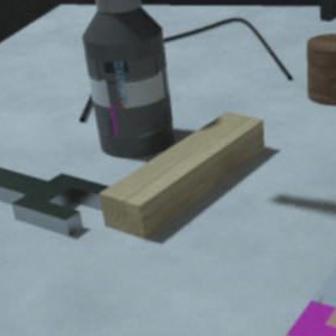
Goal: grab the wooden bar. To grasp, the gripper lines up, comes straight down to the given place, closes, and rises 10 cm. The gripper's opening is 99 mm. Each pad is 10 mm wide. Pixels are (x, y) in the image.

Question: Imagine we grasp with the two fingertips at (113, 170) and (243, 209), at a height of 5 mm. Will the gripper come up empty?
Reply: No.
